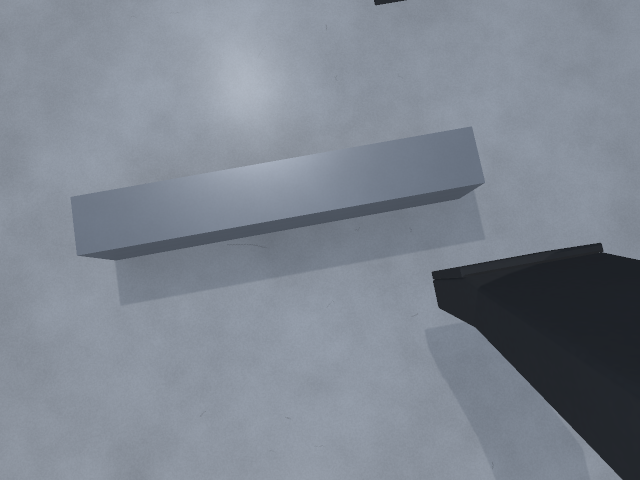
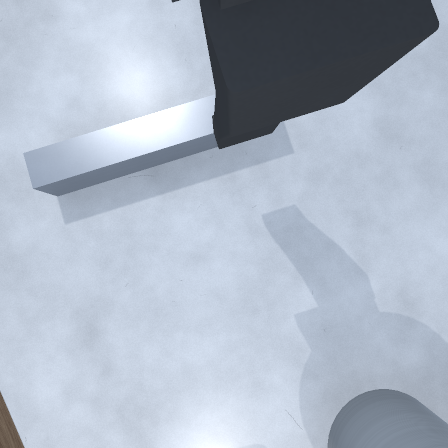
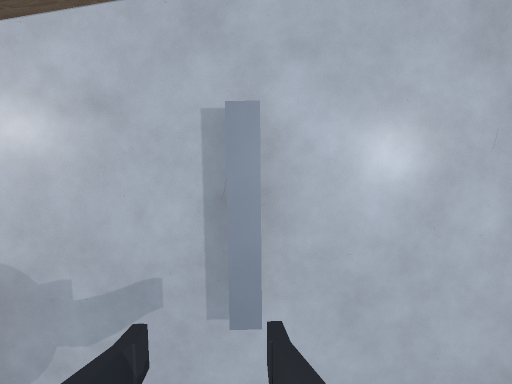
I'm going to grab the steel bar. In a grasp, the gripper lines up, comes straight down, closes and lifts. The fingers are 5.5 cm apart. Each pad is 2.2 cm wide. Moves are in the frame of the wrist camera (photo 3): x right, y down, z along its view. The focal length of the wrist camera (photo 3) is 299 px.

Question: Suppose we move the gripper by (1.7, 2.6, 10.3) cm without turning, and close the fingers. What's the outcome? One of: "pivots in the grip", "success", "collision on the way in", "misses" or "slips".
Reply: pivots in the grip
